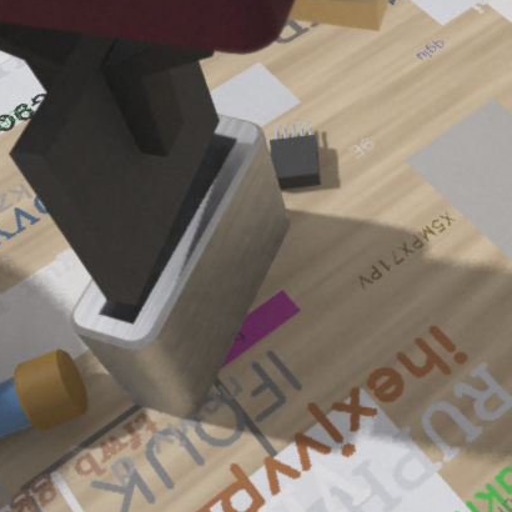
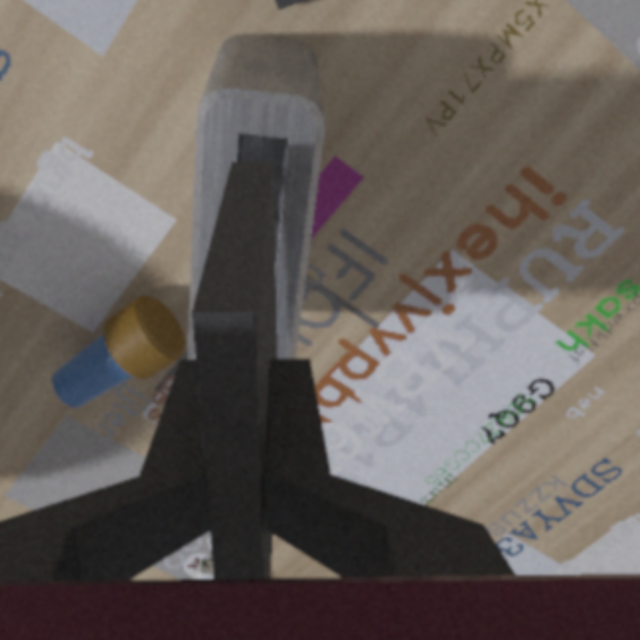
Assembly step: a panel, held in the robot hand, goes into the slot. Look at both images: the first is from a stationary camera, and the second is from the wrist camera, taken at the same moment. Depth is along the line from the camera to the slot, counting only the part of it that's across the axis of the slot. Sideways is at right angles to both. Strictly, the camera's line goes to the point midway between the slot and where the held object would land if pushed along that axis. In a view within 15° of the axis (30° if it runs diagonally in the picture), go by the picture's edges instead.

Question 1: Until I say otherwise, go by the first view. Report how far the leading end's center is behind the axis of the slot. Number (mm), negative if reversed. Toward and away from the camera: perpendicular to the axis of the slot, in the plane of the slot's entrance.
-1.5
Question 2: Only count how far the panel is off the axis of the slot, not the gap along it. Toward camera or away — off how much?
1.5 mm toward the camera.
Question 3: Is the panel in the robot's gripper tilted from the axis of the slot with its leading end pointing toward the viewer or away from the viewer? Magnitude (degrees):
Toward, 2°
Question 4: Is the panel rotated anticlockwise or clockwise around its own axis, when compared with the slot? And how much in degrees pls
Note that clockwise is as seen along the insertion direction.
Anticlockwise, 6°
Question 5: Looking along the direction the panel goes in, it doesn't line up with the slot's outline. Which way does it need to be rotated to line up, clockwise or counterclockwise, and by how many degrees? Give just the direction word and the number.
clockwise 6
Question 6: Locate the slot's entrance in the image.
[172, 220]
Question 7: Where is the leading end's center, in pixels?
[167, 204]
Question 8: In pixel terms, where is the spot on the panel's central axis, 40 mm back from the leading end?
[107, 79]
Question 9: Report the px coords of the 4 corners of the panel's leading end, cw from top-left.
[194, 118], [220, 121], [136, 305], [106, 300]
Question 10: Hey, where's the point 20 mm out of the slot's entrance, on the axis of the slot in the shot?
[147, 169]
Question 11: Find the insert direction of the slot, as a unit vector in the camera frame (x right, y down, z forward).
[0.01, 0.55, 0.84]
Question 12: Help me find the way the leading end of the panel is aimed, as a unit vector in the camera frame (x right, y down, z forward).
[0.03, 0.58, 0.82]
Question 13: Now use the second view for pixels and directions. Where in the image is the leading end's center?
[257, 305]
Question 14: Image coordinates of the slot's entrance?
[251, 278]
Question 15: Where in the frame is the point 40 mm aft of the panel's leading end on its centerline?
[239, 456]
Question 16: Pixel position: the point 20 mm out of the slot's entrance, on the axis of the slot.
[246, 339]
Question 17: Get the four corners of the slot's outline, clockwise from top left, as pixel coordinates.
[238, 134], [288, 139], [262, 397], [221, 393]
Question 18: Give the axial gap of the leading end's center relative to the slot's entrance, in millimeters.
8.1 mm
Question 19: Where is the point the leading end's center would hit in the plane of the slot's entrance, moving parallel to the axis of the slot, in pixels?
[259, 282]
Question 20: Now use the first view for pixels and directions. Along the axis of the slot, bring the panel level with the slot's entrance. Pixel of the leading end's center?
[177, 224]
